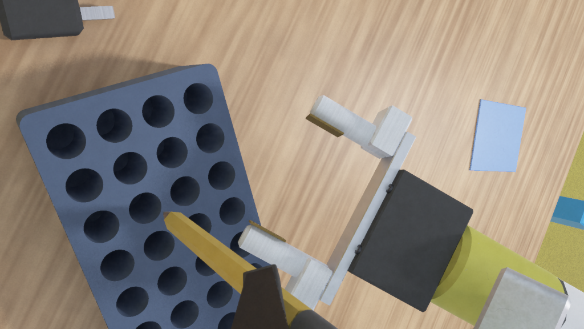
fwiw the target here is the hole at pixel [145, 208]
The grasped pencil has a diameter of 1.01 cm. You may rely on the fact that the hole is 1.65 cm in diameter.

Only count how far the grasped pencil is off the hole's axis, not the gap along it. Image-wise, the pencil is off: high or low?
Low
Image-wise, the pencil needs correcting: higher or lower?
Higher
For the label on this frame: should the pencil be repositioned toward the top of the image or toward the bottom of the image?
Top
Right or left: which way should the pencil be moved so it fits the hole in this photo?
left
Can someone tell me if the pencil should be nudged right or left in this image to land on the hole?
It should be nudged left.
